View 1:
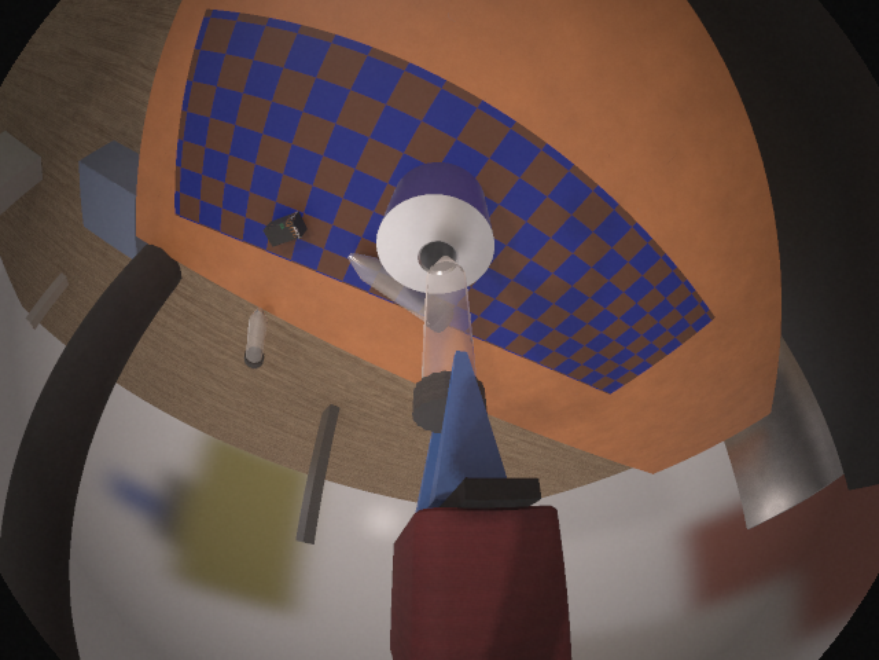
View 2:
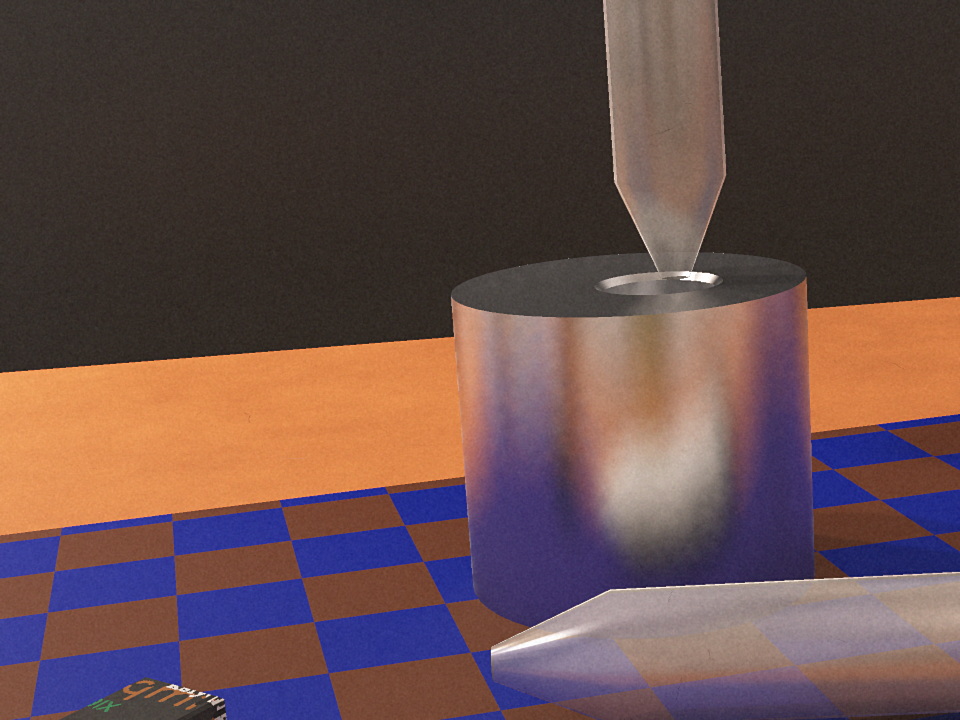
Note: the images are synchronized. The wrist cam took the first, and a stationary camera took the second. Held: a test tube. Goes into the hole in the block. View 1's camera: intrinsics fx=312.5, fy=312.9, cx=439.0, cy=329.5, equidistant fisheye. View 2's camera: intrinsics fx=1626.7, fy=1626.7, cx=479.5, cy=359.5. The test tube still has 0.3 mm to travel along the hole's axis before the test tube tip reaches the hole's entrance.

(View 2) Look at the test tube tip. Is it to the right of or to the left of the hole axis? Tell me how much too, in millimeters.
4.0 mm right
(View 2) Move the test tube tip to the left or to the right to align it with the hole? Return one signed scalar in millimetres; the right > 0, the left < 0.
-4.0
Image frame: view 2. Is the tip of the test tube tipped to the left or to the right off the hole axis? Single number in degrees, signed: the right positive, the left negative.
0.6
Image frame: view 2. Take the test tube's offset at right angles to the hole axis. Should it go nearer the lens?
Yes
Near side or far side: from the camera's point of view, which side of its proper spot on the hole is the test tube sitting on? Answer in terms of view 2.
Far side
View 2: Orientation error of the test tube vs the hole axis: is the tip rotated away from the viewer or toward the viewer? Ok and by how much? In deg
3.2 degrees toward
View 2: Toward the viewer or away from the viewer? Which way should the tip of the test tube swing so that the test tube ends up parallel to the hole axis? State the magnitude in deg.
3.2 degrees away
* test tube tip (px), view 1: (445, 259)
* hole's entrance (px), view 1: (438, 258)
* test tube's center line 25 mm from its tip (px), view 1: (446, 280)
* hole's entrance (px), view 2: (658, 282)
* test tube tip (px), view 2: (675, 277)
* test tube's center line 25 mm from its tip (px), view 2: (669, 168)
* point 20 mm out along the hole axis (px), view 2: (654, 195)
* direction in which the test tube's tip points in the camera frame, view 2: [0.08, 0.98, 0.16]
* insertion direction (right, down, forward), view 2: [0.07, 0.97, 0.22]
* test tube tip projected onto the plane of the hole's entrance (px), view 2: (675, 279)
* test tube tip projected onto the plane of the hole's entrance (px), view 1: (445, 259)
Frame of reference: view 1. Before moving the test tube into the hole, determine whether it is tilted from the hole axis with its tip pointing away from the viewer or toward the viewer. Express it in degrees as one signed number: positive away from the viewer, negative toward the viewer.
2.7
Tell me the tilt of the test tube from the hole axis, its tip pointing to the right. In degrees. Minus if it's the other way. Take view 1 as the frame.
-1.8
